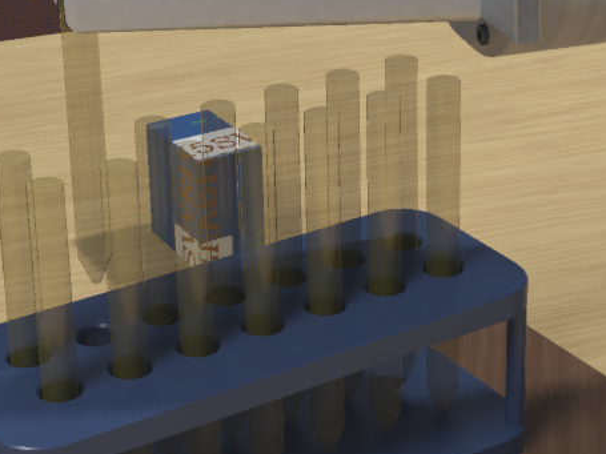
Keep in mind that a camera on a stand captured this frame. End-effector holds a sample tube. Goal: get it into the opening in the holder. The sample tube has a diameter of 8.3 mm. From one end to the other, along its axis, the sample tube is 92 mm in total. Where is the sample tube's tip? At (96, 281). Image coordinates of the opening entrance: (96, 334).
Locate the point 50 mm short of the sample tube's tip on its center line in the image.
(83, 85)
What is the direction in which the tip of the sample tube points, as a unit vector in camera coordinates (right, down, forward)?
[0.04, 0.94, 0.32]
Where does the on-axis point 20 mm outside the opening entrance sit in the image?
(91, 259)
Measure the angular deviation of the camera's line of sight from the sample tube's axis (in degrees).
63°
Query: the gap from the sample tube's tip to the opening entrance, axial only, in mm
14.1 mm
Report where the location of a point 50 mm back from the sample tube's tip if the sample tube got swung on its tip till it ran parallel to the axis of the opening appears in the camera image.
(83, 85)
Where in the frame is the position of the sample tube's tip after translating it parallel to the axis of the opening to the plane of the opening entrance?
(100, 334)
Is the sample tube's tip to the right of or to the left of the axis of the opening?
Right
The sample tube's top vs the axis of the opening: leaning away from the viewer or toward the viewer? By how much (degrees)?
0°
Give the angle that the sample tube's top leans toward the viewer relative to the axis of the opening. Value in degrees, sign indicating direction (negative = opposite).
0
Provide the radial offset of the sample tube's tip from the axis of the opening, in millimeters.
0.8 mm
